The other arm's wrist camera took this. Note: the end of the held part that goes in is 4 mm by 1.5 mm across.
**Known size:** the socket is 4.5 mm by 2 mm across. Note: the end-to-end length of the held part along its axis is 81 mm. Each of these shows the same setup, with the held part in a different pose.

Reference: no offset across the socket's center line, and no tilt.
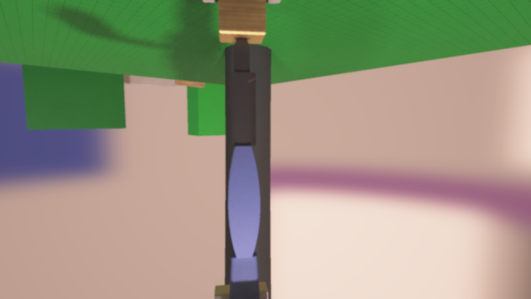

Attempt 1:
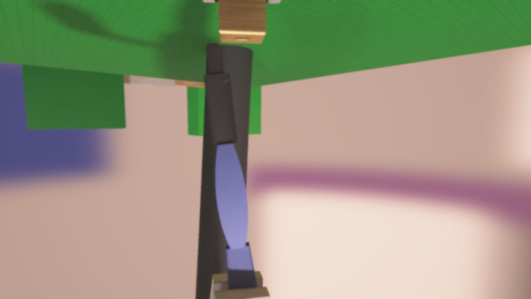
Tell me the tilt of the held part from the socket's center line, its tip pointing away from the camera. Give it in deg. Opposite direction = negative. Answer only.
-2

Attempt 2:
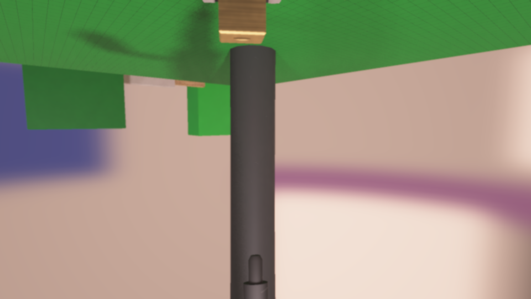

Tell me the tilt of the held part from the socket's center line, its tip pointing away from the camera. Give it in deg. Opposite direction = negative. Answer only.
1

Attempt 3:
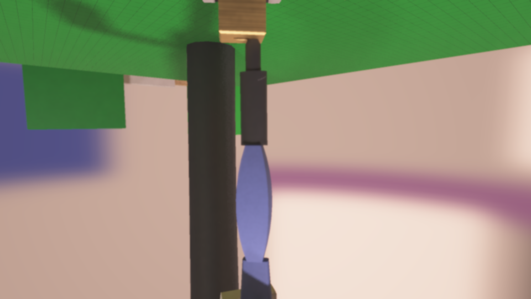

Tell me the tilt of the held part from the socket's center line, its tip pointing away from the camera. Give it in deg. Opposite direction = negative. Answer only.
3

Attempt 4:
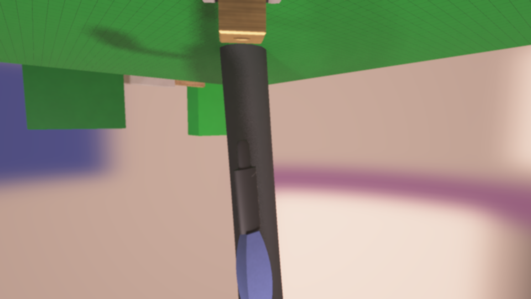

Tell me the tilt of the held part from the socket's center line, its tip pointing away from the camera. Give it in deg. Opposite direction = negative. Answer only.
-3

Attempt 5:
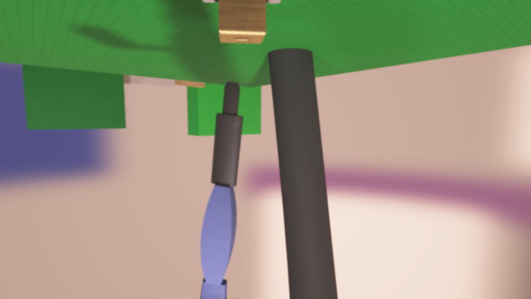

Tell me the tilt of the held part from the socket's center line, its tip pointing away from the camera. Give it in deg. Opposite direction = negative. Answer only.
-8
